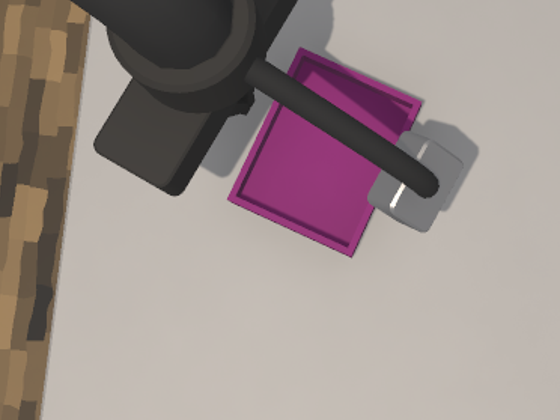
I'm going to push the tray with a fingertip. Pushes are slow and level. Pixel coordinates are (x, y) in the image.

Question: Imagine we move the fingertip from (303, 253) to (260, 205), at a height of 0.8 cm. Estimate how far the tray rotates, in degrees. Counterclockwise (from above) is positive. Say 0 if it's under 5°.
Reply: -14
